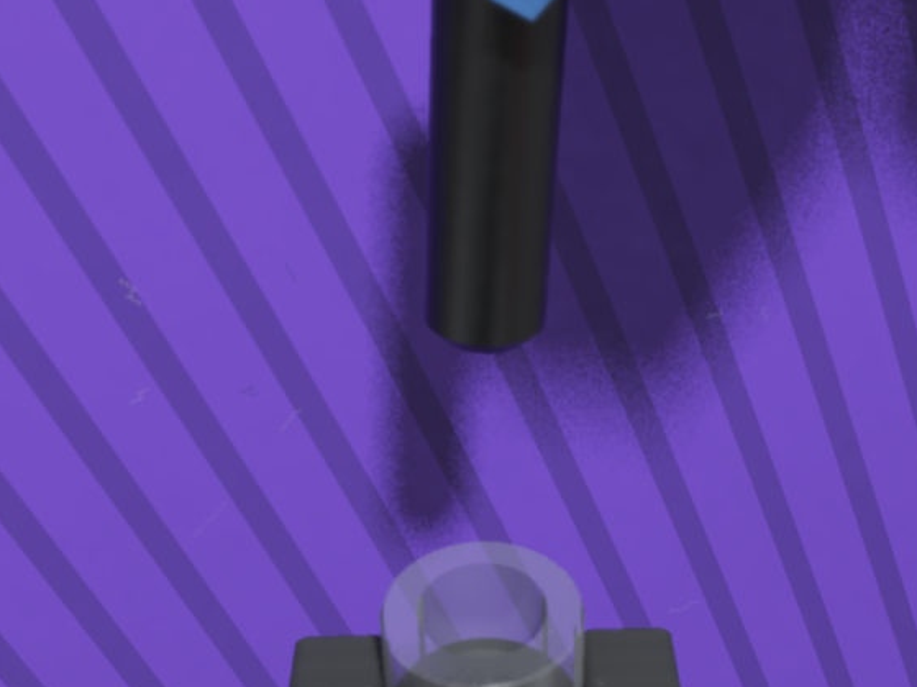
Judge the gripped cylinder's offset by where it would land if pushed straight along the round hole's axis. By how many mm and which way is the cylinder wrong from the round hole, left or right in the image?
0.9 mm right
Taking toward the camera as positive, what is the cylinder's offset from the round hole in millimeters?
-17.9 mm
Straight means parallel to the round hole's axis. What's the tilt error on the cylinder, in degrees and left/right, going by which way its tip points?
3.5° left
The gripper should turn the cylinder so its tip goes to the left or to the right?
So the tip goes to the right.
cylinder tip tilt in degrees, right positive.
-3.5
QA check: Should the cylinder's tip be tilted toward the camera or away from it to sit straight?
The tip should be tilted 2.8° away from the camera.
